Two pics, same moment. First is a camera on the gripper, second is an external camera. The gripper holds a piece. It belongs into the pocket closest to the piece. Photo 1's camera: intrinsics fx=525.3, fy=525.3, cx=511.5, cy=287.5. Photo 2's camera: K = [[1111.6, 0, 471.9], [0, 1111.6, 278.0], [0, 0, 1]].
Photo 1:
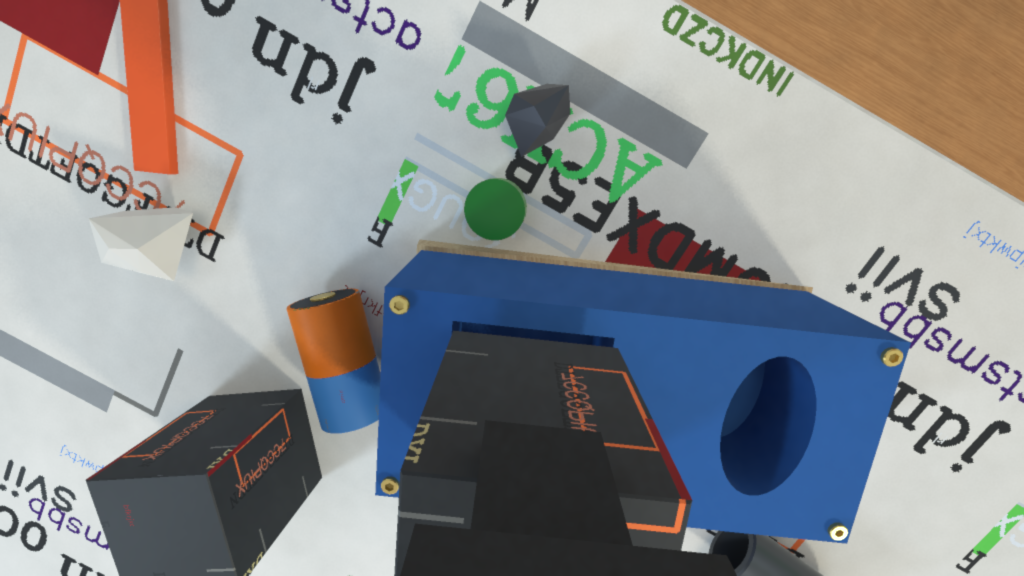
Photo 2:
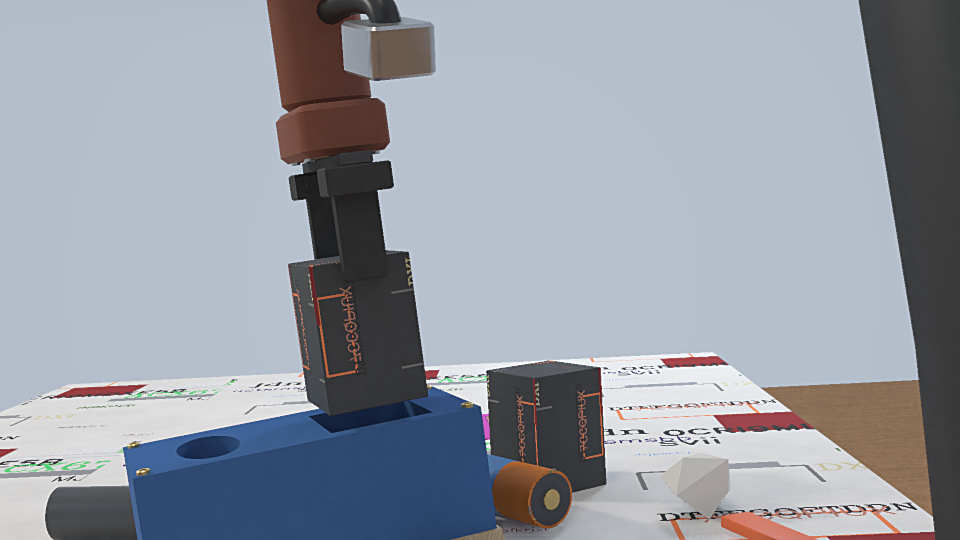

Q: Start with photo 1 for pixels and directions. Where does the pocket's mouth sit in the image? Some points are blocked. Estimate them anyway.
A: (524, 403)

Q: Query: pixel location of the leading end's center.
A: (526, 413)

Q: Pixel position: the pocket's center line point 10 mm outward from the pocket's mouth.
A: (524, 417)

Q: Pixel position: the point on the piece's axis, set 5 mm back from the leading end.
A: (526, 420)

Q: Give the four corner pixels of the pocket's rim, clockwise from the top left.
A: (452, 320), (614, 337), (591, 479), (441, 464)

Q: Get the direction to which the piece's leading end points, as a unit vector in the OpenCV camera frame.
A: [0.02, -0.25, 0.97]

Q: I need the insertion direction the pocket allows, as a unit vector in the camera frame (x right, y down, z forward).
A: [0.02, -0.25, 0.97]

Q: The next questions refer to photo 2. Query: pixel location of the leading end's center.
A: (366, 399)

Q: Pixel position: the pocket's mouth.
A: (369, 414)

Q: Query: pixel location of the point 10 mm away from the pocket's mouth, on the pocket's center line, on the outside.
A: (366, 396)

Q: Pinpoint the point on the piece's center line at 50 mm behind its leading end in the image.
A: (353, 306)

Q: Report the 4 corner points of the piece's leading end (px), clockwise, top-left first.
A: (307, 401), (399, 383), (428, 396), (329, 416)

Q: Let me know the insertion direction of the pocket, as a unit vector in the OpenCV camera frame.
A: [0.13, 0.99, 0.09]

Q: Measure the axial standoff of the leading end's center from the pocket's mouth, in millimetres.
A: 8.6 mm

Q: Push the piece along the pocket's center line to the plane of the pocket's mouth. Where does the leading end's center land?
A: (368, 414)

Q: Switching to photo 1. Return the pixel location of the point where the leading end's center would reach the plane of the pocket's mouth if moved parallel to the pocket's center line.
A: (526, 401)

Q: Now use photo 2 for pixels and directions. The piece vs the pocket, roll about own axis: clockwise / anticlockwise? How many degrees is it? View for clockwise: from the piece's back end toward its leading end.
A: 0.0 degrees

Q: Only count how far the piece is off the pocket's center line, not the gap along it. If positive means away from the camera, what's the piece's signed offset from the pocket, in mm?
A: -0.9 mm

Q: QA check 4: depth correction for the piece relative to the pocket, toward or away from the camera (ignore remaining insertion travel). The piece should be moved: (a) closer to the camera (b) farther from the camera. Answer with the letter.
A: b

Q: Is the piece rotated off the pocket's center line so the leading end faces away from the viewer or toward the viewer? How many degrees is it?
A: 0.0 degrees

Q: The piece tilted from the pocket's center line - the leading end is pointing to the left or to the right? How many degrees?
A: 0.0 degrees

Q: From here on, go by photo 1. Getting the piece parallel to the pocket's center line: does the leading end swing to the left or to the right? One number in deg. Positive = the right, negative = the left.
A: 0.0

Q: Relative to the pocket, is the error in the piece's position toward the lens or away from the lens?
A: Toward the lens

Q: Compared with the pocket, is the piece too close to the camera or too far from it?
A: Too close
